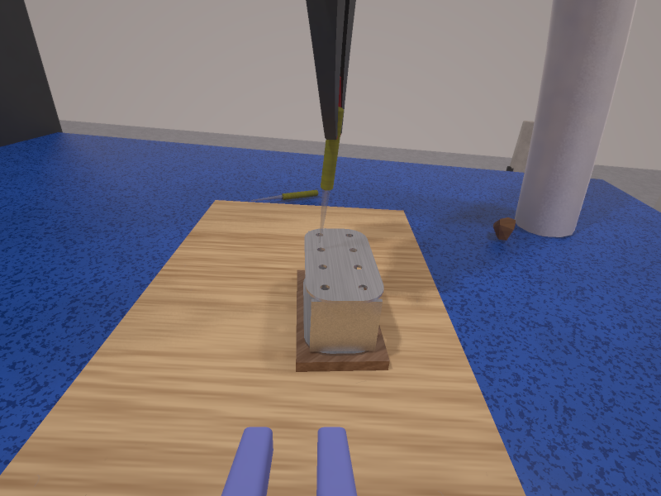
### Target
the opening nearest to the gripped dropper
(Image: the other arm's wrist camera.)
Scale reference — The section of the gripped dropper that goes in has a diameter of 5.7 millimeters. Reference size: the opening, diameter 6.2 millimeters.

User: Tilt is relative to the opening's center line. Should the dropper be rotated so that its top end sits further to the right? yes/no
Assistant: no
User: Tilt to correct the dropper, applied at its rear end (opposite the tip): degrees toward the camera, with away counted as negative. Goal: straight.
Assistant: -3°
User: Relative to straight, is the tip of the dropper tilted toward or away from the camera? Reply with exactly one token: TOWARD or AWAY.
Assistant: AWAY
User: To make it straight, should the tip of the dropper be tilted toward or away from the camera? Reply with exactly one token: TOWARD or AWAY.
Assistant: TOWARD
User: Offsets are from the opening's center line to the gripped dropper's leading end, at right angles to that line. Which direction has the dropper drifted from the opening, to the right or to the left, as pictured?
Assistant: It has drifted to the left.
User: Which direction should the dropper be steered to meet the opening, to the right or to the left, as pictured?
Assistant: It should be steered to the right.
